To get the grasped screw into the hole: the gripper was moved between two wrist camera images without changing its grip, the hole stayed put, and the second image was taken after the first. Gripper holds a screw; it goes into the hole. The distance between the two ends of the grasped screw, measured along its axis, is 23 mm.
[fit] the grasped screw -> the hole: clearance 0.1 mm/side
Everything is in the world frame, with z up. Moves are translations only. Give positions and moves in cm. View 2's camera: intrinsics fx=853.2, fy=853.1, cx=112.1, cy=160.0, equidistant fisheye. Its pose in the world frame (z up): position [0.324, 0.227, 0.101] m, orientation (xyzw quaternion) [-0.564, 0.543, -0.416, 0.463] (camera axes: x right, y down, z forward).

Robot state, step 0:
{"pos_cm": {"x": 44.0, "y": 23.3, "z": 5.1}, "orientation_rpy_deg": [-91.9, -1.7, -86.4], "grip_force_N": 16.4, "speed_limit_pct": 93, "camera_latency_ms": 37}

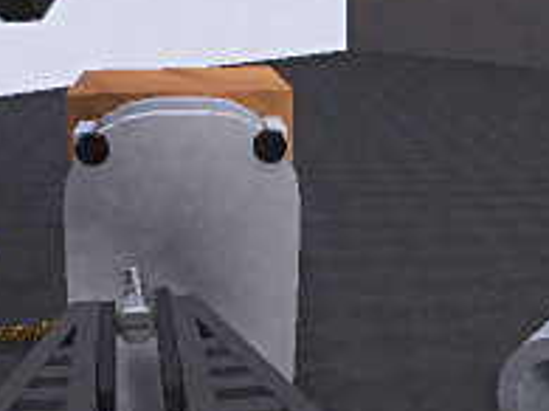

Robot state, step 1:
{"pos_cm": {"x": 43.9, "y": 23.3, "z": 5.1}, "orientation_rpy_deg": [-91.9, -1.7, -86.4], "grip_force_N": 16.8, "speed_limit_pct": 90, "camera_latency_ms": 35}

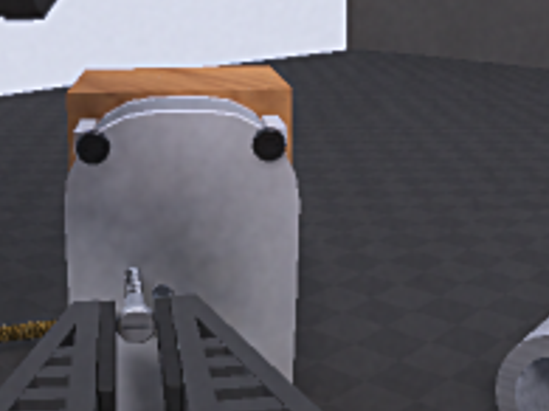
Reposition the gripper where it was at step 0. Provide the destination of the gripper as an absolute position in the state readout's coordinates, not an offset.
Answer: {"x": 44.0, "y": 23.3, "z": 5.1}
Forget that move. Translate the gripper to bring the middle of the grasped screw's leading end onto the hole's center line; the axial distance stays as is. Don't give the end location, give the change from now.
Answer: {"x": 0.0, "y": -0.5, "z": -0.5}
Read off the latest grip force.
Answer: 16.8 N
